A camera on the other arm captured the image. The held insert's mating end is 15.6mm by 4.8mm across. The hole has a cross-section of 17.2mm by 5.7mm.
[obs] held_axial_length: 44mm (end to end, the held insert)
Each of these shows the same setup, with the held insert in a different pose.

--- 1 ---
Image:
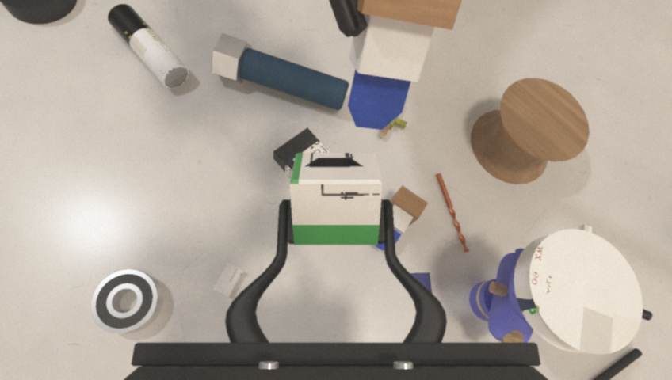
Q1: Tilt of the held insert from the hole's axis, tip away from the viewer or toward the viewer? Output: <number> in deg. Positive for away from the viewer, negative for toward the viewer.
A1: 0
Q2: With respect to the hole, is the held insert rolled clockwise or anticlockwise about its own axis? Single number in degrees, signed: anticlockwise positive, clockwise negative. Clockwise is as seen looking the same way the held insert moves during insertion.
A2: 8
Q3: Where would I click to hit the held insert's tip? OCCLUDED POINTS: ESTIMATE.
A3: (368, 126)
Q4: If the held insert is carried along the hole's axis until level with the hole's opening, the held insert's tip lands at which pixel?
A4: (366, 167)
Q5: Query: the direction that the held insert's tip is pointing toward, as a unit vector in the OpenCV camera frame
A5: [-0.18, 0.83, 0.52]
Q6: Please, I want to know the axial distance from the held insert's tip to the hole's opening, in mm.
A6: 13.1 mm

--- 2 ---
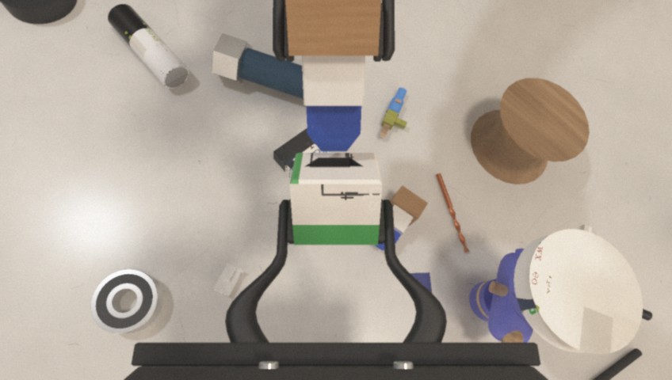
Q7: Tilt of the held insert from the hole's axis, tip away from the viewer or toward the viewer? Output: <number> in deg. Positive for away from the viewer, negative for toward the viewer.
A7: 0
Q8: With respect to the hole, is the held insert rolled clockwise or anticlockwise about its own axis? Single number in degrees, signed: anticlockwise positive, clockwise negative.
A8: 0
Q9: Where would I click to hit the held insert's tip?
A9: (334, 149)
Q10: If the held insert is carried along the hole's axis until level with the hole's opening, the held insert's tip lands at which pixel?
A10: (334, 161)
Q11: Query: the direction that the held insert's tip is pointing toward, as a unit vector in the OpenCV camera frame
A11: [0.00, 0.85, 0.52]
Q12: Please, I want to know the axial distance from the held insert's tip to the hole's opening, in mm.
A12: 4.1 mm

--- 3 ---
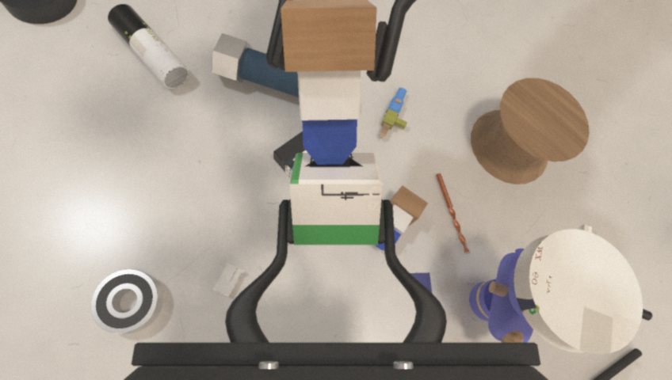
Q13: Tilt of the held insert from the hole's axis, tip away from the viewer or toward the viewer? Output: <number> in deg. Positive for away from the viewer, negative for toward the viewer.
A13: -1
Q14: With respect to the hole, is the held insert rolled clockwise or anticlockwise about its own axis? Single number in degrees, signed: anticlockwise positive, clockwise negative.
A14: 3
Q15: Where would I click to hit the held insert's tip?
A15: (330, 162)
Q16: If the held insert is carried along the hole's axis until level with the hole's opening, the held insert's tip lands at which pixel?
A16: (330, 164)
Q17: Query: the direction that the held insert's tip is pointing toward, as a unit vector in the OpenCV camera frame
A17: [0.01, 0.86, 0.51]
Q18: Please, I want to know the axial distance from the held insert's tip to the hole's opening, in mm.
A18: 0.8 mm
